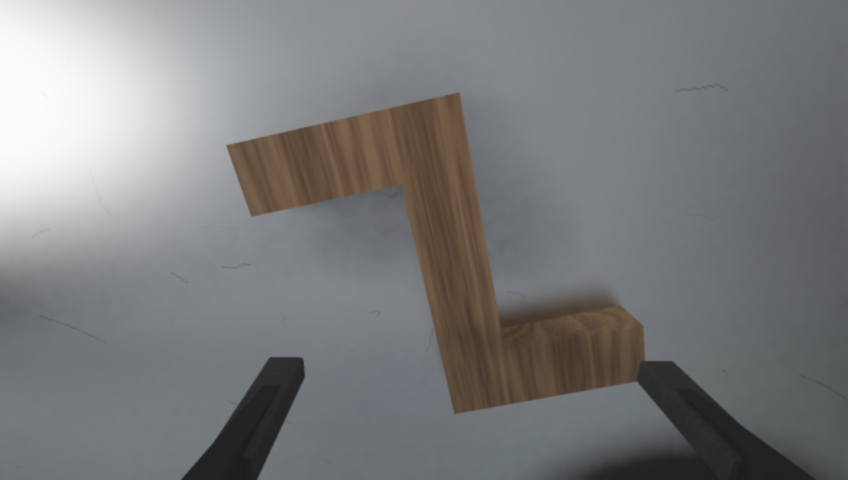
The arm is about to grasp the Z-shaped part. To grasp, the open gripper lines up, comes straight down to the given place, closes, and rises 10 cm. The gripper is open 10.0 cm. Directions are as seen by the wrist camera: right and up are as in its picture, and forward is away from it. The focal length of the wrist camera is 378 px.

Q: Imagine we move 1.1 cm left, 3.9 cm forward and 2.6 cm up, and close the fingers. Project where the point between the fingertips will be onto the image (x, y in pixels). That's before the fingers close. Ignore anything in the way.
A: (431, 271)

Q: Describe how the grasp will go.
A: It's held firmly, and lifts cleanly.

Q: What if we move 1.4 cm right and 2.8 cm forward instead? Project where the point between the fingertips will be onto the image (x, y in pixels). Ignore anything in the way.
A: (499, 343)
